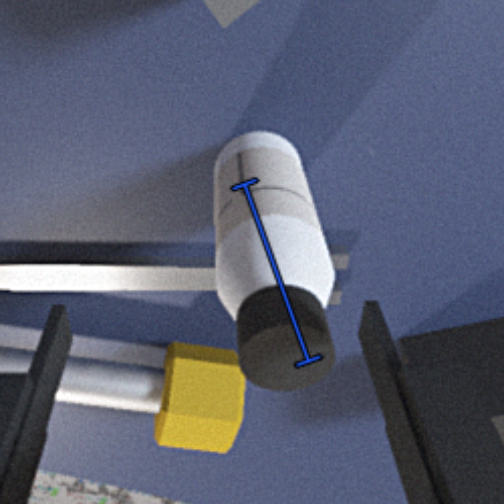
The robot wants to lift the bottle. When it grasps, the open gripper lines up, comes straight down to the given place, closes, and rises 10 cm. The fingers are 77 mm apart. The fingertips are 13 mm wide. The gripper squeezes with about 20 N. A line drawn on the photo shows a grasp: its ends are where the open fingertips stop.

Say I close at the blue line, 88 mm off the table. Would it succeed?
Yes.
